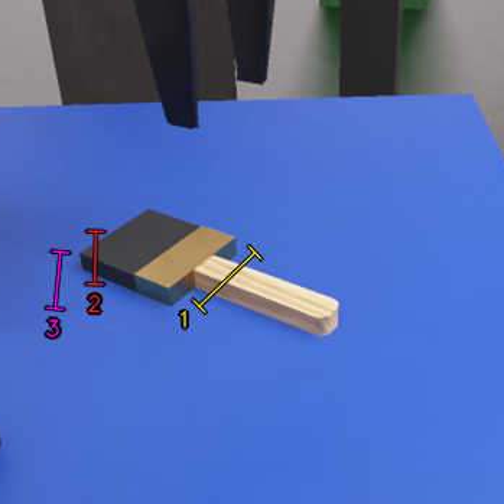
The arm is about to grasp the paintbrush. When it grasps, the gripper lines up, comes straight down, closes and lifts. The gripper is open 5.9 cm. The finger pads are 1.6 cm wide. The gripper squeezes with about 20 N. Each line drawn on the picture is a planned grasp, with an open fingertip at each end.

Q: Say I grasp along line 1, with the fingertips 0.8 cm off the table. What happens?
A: It's held firmly, and lifts cleanly.
